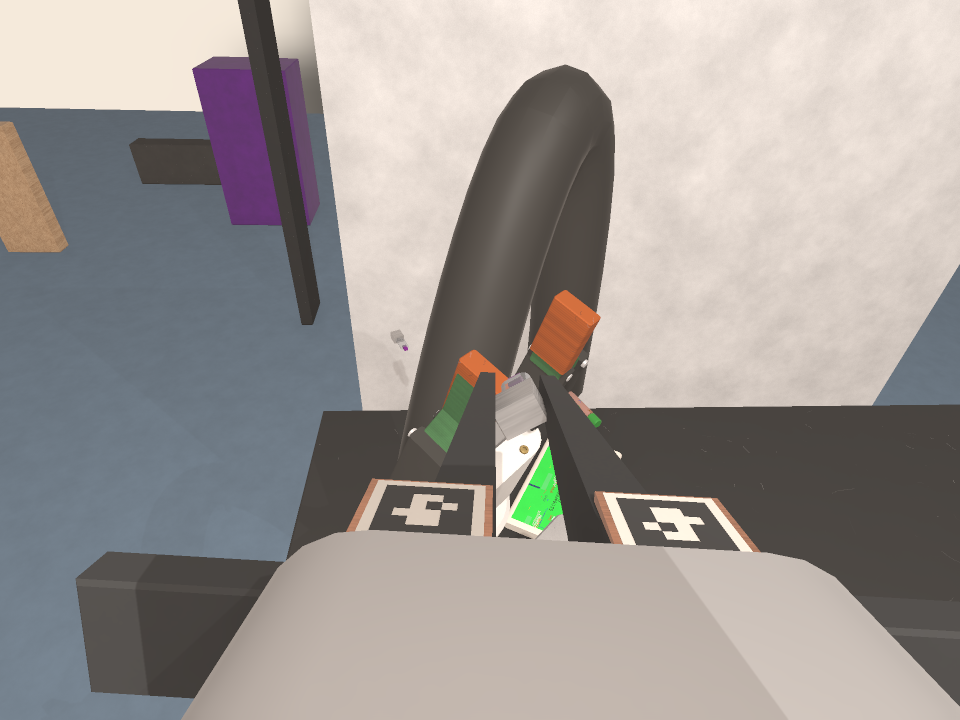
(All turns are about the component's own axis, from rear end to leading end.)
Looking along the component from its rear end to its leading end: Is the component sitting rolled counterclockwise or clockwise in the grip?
Counterclockwise
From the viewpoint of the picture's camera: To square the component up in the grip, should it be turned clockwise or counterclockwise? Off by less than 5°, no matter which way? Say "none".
Clockwise
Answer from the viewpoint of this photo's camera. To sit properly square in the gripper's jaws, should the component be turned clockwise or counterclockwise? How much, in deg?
32° clockwise
